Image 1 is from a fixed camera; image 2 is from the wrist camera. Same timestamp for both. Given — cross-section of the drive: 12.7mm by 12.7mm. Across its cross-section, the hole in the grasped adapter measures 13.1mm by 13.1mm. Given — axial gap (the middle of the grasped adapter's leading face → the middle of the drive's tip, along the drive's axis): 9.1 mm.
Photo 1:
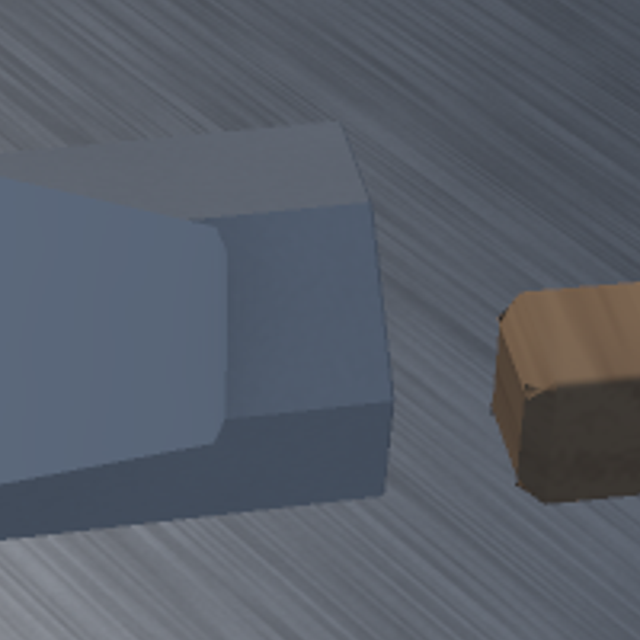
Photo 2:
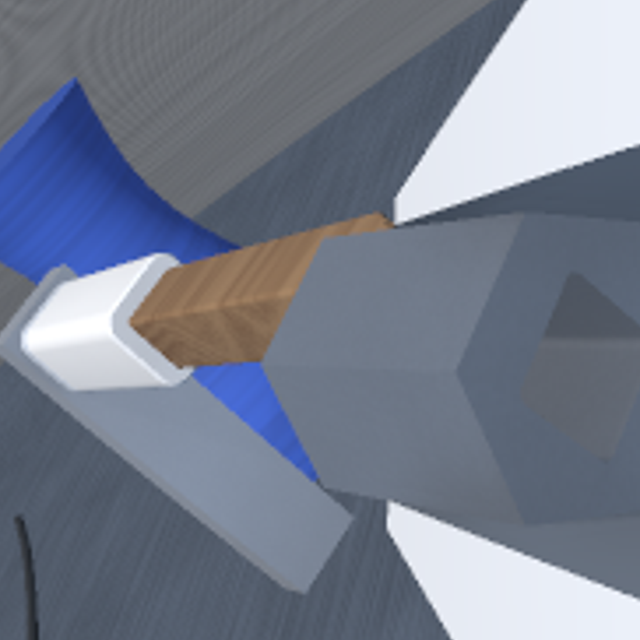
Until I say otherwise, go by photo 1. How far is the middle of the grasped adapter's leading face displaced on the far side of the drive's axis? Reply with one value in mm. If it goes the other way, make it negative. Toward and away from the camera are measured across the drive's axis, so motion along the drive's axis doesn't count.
10.5
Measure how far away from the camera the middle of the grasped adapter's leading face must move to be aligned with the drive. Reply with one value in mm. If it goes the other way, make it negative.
-10.5
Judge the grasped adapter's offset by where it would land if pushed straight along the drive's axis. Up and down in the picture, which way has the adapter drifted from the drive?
Up
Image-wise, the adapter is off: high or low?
High
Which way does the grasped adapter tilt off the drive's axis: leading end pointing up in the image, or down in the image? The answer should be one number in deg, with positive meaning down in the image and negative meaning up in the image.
-1
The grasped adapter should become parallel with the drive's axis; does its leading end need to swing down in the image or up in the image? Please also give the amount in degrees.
1° down
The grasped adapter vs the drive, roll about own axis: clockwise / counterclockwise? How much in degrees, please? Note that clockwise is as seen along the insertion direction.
10° counterclockwise
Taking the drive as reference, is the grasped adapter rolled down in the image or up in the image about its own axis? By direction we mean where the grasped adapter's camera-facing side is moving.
Up
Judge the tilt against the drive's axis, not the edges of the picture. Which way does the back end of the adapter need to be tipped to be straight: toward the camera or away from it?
The back end needs to be tipped toward the camera.
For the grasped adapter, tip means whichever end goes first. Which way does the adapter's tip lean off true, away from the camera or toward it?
Toward
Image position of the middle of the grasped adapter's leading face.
(364, 309)
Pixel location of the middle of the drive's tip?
(508, 400)
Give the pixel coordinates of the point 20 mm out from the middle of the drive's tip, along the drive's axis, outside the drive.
(260, 424)
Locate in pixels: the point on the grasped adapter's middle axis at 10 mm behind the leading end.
(243, 321)
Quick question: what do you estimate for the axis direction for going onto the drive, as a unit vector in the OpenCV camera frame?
[0.97, -0.11, 0.22]
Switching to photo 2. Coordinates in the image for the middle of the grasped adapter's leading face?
(381, 362)
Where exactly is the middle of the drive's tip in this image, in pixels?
(395, 279)
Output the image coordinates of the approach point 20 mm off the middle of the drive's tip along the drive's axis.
(500, 261)
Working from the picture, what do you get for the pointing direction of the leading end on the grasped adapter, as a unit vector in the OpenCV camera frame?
[-0.53, -0.03, 0.85]
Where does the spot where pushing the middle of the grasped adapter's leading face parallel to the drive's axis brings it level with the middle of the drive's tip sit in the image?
(338, 365)
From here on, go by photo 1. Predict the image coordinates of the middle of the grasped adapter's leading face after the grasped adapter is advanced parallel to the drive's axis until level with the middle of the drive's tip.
(470, 300)
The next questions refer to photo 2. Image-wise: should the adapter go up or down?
Up
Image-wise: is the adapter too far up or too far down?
Too far down
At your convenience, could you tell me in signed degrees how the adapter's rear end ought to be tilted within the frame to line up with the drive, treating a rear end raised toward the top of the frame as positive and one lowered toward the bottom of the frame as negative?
+3°
